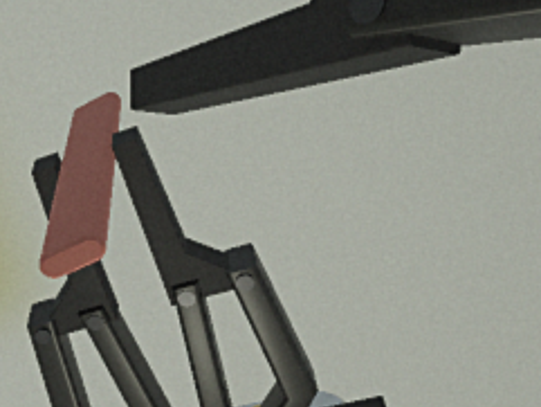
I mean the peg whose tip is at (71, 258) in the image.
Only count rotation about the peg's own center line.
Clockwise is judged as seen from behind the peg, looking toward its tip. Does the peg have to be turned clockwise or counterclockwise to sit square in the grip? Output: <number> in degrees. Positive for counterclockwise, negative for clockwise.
8.9
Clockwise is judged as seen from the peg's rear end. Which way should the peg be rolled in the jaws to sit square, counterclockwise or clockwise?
Counterclockwise
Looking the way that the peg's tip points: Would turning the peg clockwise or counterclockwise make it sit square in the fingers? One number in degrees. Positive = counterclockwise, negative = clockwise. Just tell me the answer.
8.9
